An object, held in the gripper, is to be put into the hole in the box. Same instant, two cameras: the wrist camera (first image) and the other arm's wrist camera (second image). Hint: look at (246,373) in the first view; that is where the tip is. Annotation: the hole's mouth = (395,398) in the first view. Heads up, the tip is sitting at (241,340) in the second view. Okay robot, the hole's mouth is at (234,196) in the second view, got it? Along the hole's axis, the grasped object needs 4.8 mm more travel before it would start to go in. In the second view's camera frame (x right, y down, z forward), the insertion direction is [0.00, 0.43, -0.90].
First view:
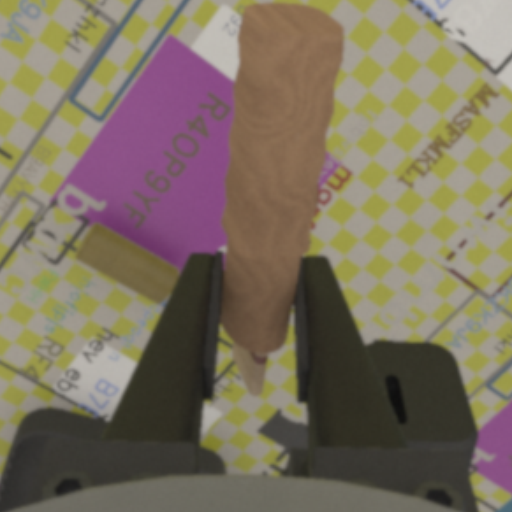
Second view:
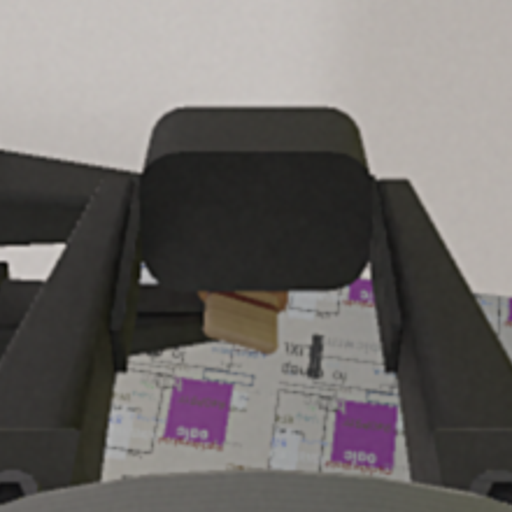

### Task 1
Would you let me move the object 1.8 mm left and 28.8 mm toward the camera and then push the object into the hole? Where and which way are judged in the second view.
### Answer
Not yet. Swing the object's rear end 5° away from the camera, pivoting on its tip. Roll it 21° clockwise, as seen from its rear end. Then make that move, and guide it straight in.
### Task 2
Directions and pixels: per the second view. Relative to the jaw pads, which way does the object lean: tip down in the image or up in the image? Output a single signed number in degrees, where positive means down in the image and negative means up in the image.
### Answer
5
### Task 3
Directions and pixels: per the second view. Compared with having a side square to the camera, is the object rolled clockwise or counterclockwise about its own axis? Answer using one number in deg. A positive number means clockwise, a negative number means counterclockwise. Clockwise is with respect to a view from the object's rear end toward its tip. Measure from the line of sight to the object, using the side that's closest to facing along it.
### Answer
-19
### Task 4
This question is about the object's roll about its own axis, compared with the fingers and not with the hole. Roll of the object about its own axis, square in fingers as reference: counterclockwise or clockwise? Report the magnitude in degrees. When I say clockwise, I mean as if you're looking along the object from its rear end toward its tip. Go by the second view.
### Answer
21° counterclockwise
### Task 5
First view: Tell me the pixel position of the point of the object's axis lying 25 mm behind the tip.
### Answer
(260,268)
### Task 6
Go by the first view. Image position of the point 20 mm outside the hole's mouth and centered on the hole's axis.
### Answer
(409,318)
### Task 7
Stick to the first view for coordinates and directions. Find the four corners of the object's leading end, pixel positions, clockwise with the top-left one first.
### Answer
(231,354), (242,352), (263,394), (251,396)
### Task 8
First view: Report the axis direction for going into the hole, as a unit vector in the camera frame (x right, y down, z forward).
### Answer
[-0.01, 0.84, 0.54]
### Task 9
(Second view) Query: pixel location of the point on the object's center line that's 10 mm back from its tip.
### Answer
(242,301)
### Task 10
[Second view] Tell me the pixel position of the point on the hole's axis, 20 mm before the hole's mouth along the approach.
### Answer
(236,139)
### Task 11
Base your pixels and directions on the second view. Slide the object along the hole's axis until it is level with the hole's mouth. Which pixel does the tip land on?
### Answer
(241,358)
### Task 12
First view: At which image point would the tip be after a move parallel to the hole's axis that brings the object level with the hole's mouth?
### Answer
(246,391)
